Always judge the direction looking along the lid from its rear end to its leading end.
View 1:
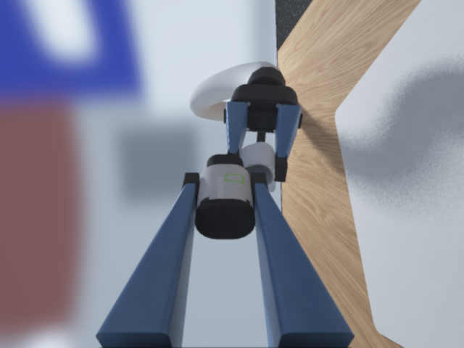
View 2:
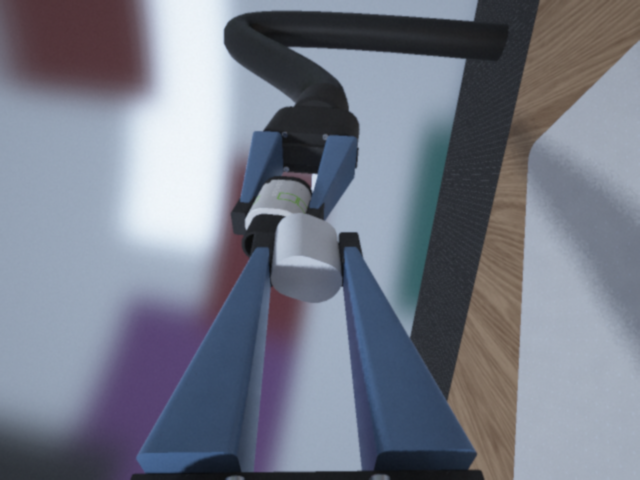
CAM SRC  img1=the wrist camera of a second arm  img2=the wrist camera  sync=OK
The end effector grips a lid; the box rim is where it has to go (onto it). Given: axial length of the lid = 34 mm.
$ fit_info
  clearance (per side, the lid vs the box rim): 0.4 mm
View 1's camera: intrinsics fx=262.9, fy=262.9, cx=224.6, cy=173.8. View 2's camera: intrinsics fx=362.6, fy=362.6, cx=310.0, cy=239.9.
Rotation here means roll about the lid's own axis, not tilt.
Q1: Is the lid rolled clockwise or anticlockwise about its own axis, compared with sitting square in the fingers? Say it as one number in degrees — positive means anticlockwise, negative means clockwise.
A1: -25
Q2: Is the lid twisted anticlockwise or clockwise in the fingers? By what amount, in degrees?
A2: 25 degrees clockwise
